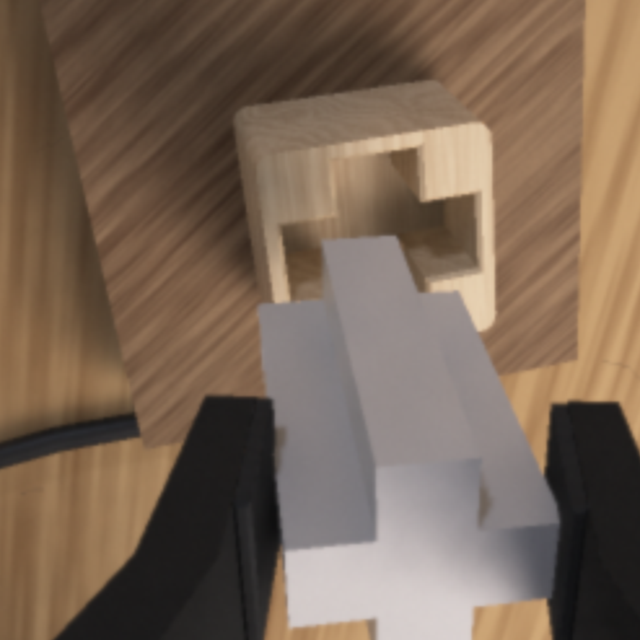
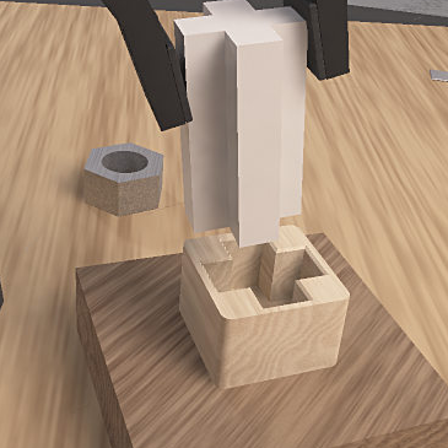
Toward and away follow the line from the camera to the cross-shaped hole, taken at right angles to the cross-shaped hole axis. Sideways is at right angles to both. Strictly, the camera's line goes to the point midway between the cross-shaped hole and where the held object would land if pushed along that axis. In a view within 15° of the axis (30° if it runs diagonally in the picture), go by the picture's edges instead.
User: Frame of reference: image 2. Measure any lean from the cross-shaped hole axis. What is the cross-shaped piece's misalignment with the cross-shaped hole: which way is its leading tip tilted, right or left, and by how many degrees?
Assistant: Right, 6 degrees
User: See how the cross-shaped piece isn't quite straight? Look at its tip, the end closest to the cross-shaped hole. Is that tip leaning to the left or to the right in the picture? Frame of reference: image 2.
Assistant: Right
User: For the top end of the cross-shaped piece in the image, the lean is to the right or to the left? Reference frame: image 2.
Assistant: left
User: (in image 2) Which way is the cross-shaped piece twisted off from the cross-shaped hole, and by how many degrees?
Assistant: Clockwise, 4°
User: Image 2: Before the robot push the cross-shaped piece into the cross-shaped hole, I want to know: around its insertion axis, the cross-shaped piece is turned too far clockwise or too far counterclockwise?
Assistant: Too far clockwise
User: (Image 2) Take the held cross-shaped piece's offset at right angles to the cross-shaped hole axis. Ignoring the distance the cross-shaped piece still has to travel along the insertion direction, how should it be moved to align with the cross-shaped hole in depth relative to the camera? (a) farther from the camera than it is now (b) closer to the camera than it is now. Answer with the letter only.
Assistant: a
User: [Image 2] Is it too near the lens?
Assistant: Yes
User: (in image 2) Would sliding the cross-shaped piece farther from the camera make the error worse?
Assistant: No
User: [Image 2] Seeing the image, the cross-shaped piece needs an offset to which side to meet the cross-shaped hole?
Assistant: The right
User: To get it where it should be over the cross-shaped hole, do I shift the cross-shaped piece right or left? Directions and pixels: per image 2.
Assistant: right
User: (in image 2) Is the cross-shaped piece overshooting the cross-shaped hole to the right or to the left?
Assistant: left
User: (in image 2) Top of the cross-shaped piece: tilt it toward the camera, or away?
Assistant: Away
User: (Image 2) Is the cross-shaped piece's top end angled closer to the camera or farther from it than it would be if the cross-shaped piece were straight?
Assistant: It's angled closer to the camera.
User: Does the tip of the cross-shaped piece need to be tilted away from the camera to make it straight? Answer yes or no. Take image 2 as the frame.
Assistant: no
